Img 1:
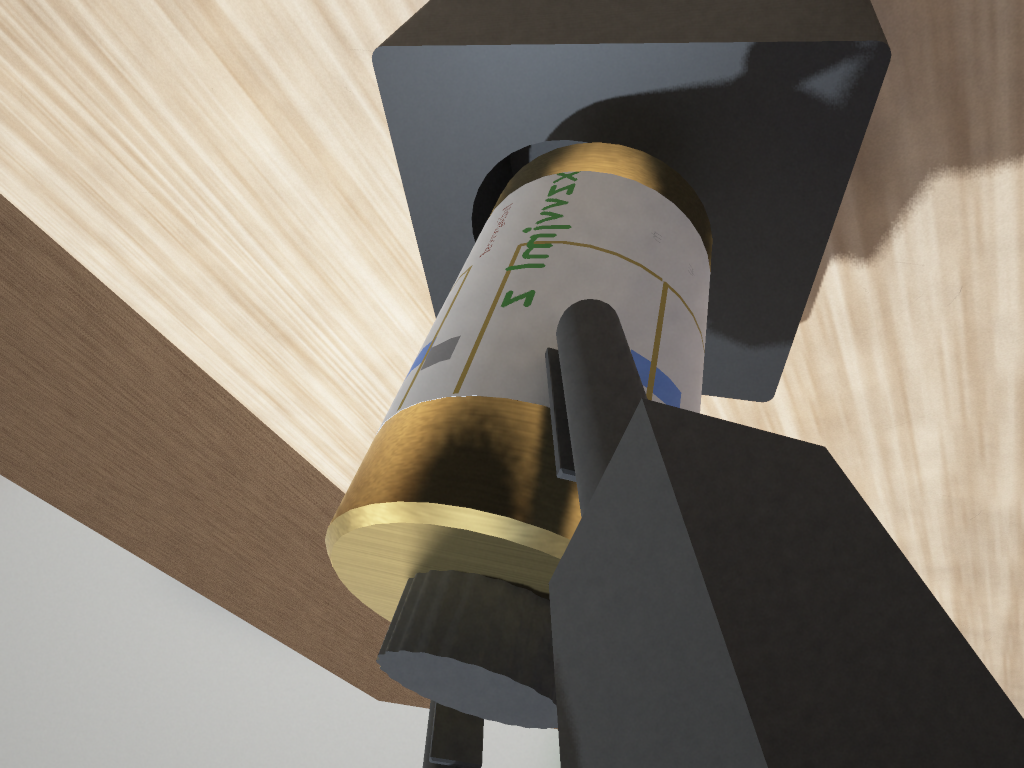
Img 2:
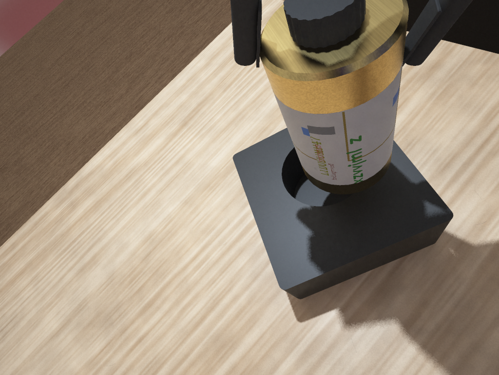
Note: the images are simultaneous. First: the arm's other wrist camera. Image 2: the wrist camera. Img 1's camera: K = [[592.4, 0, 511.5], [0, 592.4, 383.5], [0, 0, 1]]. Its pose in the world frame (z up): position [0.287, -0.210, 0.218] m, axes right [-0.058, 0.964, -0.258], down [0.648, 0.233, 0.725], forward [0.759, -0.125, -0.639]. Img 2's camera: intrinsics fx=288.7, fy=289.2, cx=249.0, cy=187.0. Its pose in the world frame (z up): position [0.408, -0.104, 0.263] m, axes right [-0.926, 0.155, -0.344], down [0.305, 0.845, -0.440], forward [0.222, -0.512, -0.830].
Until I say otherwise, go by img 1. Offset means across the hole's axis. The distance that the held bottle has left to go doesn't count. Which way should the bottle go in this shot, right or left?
It should go left.
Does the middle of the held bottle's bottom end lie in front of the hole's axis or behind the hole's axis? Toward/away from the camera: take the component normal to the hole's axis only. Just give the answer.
in front
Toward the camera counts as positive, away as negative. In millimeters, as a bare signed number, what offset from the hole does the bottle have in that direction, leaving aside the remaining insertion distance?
18
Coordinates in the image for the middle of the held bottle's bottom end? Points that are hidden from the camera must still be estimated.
(598, 244)
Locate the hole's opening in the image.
(568, 239)
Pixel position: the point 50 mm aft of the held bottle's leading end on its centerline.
(561, 373)
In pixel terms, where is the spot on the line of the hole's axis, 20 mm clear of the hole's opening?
(556, 276)
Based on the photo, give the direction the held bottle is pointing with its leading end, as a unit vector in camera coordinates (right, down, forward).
[0.26, -0.72, 0.64]
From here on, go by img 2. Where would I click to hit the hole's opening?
(321, 168)
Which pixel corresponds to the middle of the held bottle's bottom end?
(344, 157)
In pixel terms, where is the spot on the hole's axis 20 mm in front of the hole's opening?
(317, 155)
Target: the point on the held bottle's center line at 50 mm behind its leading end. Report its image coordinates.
(338, 110)
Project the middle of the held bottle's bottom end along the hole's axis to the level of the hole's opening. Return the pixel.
(346, 172)
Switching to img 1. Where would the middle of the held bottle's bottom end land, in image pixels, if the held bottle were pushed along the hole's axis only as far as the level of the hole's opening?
(611, 200)
